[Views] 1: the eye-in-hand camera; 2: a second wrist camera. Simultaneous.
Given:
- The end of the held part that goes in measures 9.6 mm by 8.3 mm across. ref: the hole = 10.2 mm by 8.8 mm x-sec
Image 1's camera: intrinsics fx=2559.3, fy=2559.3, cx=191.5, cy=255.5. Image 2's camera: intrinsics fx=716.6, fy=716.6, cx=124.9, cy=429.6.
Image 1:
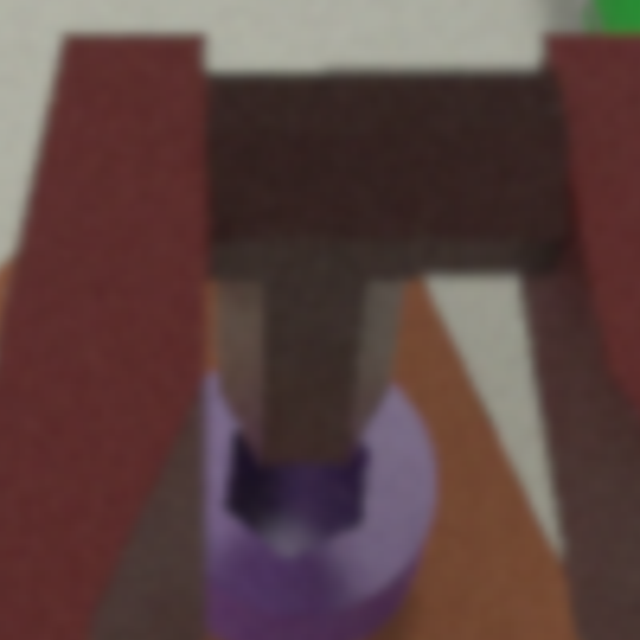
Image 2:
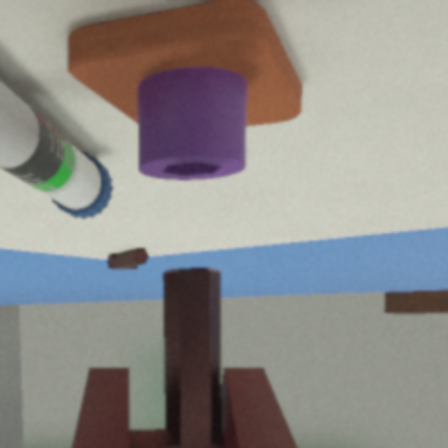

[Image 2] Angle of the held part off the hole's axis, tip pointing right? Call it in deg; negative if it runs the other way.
-0.7

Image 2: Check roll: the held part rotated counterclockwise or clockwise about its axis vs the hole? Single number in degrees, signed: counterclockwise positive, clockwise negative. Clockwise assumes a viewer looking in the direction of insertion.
-22.3

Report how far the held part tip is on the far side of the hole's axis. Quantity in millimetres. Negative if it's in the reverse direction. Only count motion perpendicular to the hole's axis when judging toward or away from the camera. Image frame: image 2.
0.2
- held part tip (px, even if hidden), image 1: [303, 396]
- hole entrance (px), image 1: [296, 478]
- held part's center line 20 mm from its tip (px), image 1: [310, 265]
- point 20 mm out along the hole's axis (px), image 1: [306, 374]
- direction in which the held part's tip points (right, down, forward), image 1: [0.02, 0.37, 0.93]
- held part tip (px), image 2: [191, 269]
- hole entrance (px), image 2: [191, 169]
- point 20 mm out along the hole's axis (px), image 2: [191, 295]
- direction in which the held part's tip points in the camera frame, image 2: [-0.02, -0.99, -0.14]
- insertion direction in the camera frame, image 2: [-0.01, -0.99, -0.13]
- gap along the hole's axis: 15.7 mm
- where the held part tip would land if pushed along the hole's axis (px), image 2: [191, 169]
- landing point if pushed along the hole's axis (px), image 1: [295, 476]

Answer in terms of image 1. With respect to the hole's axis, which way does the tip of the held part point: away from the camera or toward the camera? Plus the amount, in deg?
toward, 0.3 degrees

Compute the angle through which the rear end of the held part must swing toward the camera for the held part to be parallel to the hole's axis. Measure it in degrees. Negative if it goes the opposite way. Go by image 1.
0.3
